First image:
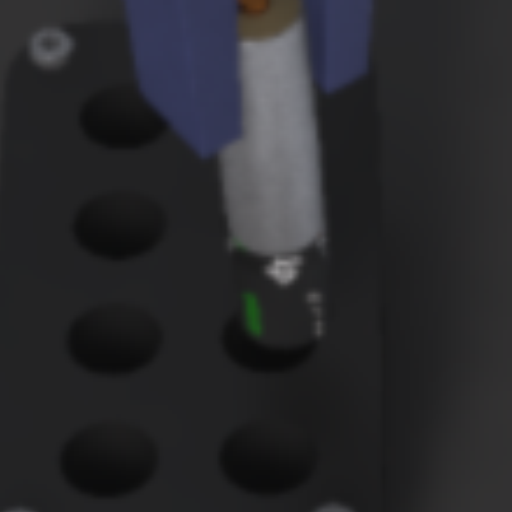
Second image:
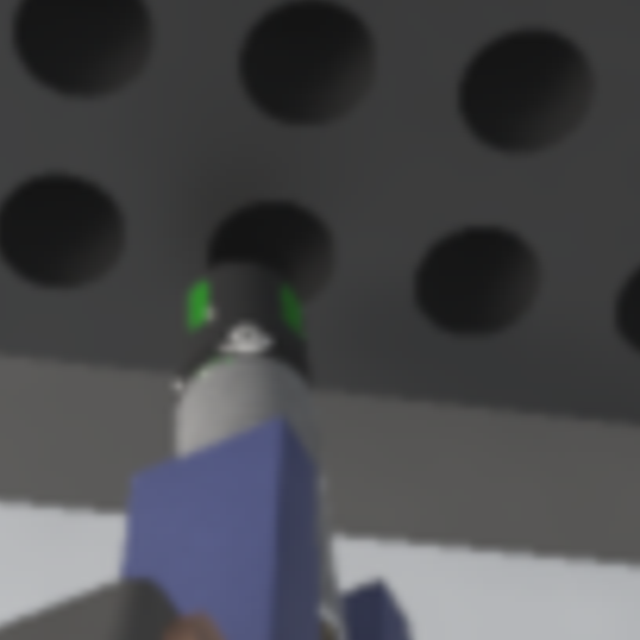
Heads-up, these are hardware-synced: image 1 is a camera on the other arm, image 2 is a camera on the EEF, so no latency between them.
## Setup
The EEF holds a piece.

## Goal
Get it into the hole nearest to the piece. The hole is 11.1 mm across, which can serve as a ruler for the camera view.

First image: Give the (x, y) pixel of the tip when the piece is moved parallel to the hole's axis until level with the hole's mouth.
(289, 354)

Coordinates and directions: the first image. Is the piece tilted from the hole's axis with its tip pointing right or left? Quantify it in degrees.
Right, 1 degree

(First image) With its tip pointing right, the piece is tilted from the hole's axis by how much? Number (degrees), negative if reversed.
1

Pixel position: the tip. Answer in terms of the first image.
(286, 315)

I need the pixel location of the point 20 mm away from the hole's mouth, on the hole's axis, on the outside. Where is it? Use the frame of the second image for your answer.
(284, 389)

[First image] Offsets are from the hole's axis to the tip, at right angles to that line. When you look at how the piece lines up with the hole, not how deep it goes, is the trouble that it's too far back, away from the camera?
No

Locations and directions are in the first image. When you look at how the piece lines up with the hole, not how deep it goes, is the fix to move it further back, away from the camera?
Yes

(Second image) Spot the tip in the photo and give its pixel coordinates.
(239, 316)

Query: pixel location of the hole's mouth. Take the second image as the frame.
(271, 257)

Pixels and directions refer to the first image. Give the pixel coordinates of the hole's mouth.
(269, 336)

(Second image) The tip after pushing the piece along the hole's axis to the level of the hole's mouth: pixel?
(236, 277)

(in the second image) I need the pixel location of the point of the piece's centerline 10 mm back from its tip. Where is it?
(244, 381)

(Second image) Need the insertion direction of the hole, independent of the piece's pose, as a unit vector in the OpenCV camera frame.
[-0.05, -0.60, 0.80]

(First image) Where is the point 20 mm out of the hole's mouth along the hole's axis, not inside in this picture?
(259, 209)

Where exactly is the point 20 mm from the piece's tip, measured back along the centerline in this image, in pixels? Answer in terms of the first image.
(272, 184)

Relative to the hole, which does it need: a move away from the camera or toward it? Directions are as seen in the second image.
toward
